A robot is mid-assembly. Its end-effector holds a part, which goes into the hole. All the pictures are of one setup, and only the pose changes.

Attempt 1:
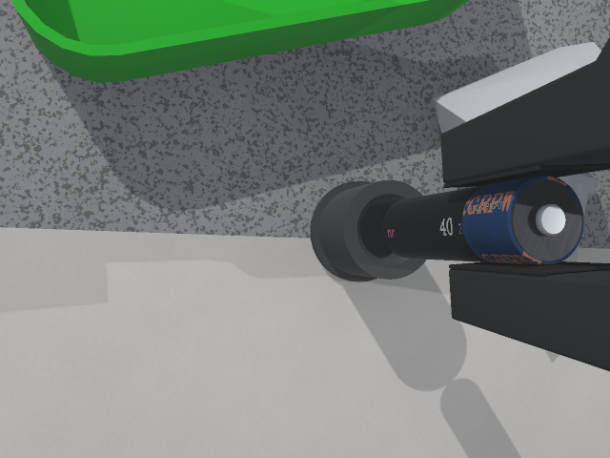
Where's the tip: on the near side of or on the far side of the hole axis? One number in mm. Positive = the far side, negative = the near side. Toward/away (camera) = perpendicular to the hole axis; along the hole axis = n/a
0.0

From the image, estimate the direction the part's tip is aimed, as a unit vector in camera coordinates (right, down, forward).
[-0.27, 0.03, 0.96]

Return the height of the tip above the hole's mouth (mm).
10.8 mm

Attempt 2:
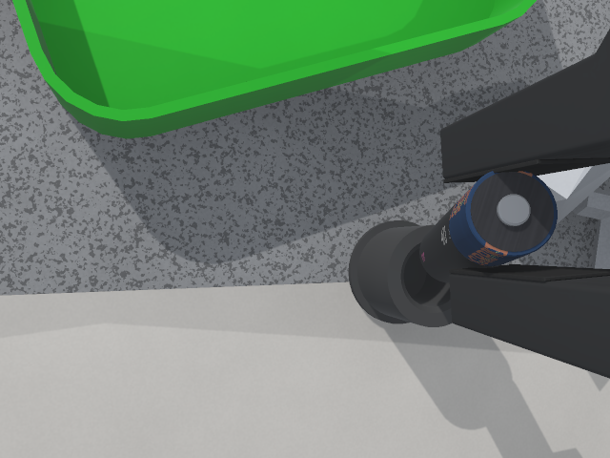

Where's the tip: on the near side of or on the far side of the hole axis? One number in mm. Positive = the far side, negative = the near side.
0.2

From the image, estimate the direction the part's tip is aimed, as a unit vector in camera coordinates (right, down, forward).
[0.04, 0.17, 0.98]

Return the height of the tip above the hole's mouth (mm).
6.2 mm

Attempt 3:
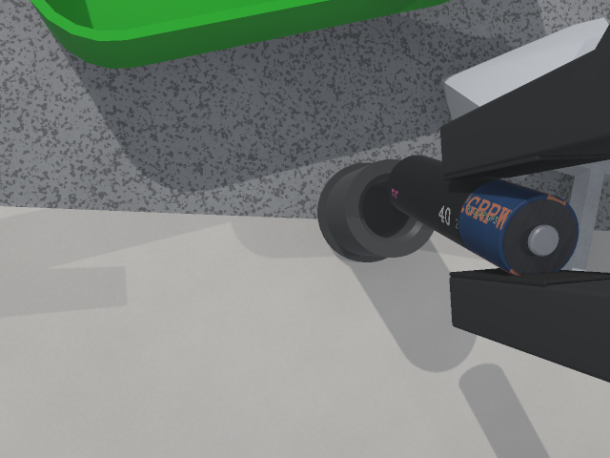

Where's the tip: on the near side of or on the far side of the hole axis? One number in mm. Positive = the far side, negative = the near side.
1.9

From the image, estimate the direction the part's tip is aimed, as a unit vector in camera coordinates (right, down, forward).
[-0.22, -0.24, 0.94]

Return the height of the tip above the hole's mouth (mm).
12.9 mm

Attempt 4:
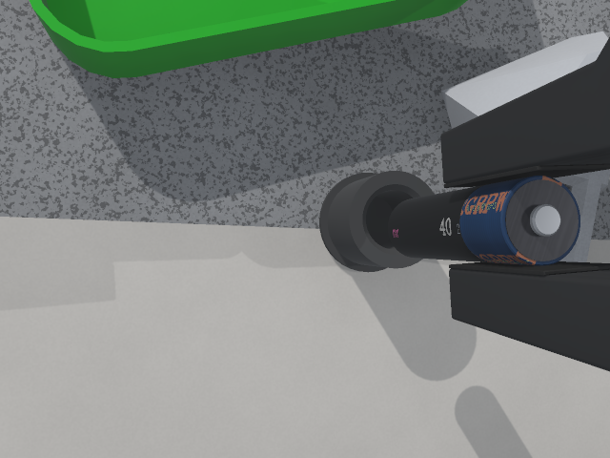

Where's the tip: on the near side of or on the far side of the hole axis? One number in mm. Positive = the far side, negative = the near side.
-0.3

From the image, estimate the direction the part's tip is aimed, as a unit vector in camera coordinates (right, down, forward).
[-0.22, 0.02, 0.98]

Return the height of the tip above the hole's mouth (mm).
12.6 mm

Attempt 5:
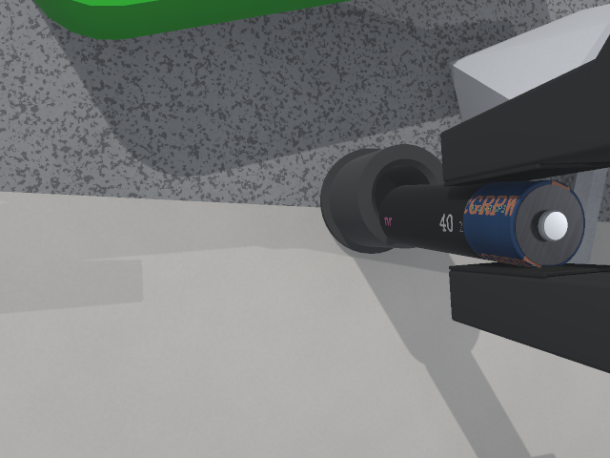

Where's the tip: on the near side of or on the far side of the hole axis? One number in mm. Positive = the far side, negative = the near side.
-2.1

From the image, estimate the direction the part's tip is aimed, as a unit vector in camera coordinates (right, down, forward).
[-0.29, -0.05, 0.95]

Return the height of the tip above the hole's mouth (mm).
3.0 mm

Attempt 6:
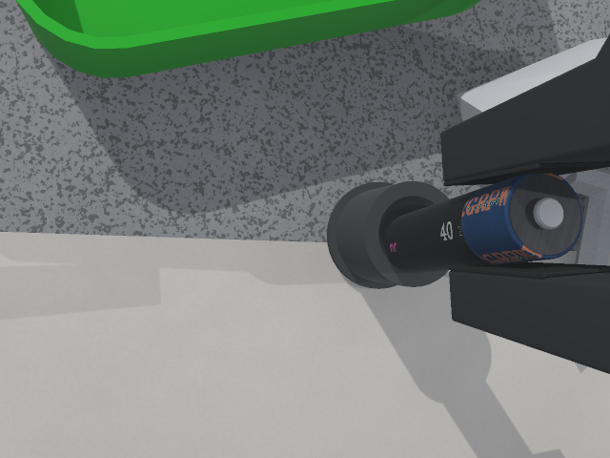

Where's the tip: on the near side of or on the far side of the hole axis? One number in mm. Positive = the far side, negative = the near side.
-1.0

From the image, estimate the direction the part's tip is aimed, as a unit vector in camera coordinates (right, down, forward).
[-0.25, 0.12, 0.96]

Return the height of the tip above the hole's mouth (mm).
0.7 mm

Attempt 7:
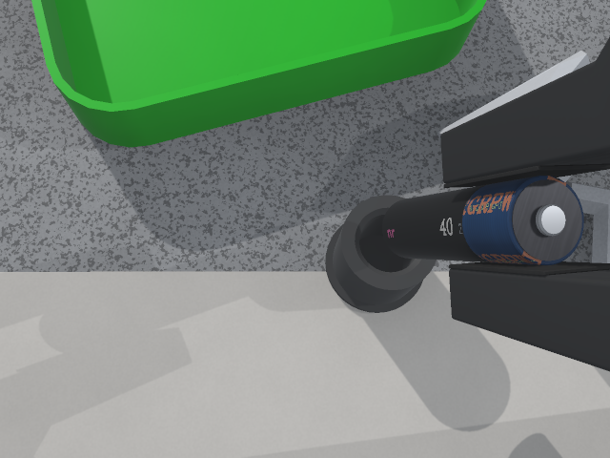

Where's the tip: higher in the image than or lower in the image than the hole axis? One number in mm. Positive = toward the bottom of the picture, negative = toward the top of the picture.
0.2

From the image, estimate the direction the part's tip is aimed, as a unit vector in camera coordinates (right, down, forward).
[-0.27, 0.03, 0.96]

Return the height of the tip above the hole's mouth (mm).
12.0 mm

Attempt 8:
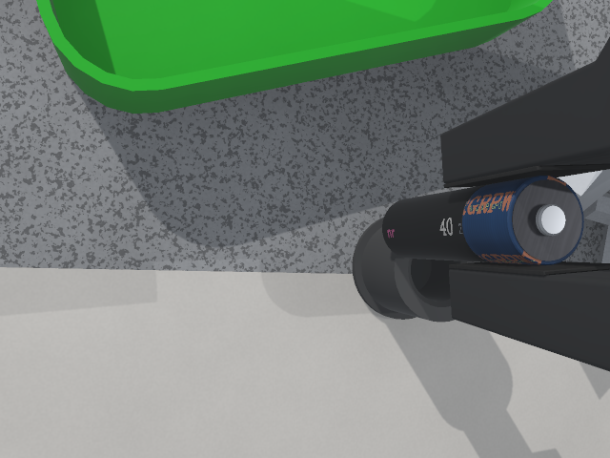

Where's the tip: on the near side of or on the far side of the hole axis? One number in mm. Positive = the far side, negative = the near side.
-9.3

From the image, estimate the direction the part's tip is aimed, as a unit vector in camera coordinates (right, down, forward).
[-0.27, 0.03, 0.96]

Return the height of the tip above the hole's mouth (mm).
0.6 mm
